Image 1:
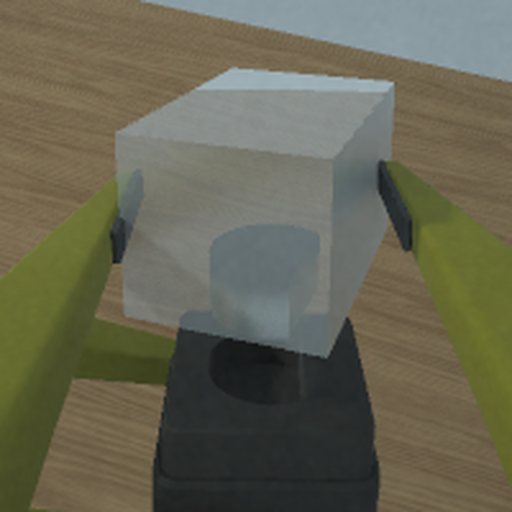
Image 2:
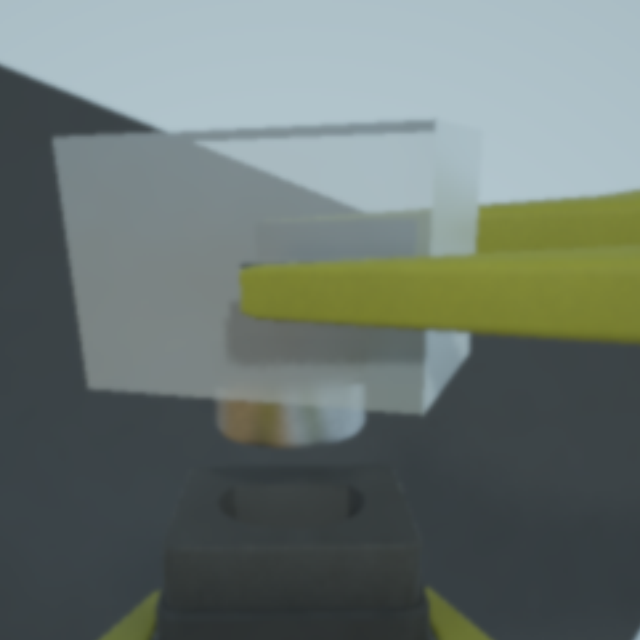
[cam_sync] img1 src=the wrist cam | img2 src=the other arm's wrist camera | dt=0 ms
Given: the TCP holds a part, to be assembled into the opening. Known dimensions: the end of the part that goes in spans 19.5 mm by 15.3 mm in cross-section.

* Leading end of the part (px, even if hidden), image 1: (271, 307)
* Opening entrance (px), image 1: (268, 363)
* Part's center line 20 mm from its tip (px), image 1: (272, 191)
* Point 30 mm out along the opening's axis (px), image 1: (277, 194)
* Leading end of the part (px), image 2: (291, 424)
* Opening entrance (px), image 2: (291, 499)
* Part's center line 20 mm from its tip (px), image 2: (286, 262)
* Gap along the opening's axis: 10 mm
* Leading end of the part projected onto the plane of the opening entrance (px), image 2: (291, 499)
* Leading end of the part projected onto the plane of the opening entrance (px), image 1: (268, 364)
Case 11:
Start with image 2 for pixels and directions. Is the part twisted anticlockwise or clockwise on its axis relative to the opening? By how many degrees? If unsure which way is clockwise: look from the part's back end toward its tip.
20.9° clockwise
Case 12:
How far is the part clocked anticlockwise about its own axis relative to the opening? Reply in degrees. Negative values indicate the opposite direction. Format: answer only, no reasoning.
-20.9
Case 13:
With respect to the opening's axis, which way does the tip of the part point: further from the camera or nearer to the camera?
Further
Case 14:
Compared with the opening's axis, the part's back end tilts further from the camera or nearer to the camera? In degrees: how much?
2.4° nearer
